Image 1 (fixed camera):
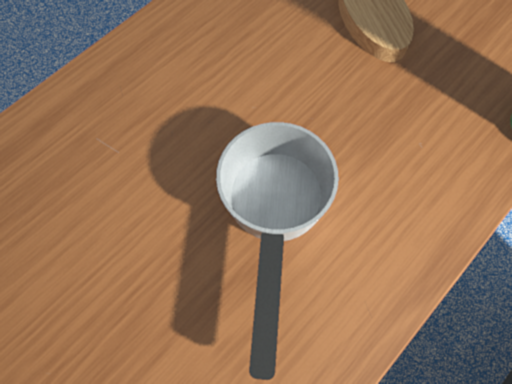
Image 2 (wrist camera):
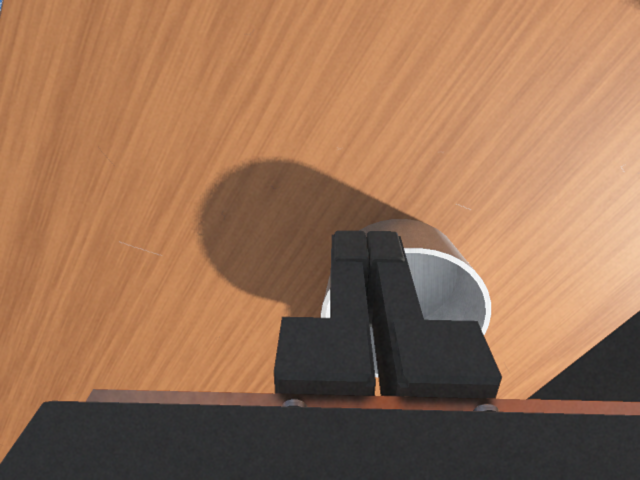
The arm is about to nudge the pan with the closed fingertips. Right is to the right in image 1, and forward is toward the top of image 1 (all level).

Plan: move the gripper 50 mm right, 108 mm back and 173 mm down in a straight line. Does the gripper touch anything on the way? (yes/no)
yes
